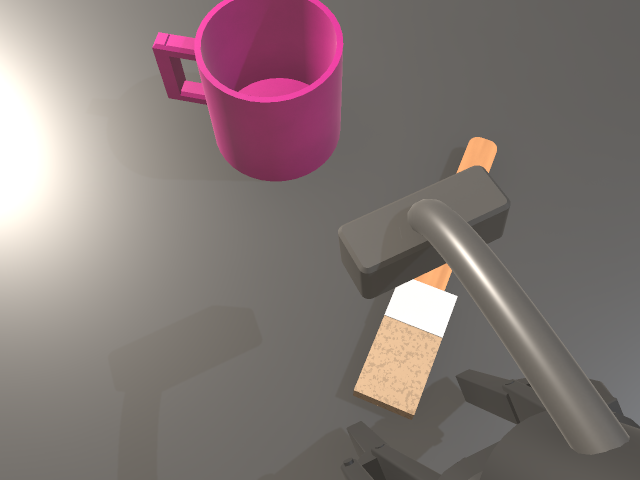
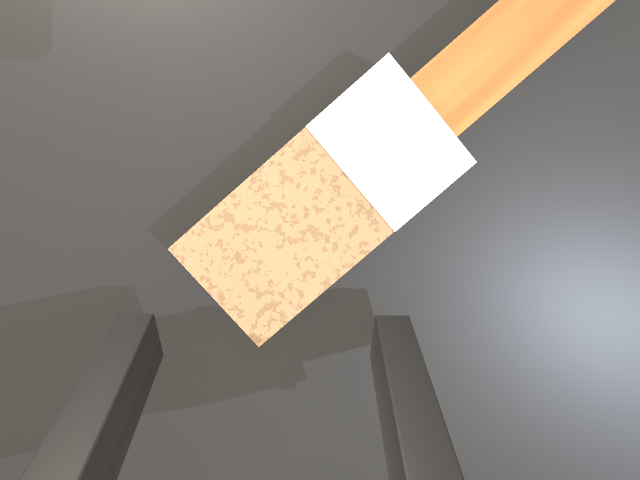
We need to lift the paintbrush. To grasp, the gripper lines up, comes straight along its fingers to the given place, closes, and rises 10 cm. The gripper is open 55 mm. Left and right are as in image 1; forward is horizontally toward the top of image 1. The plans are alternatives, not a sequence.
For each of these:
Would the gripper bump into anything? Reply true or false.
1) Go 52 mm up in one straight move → false
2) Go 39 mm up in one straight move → false
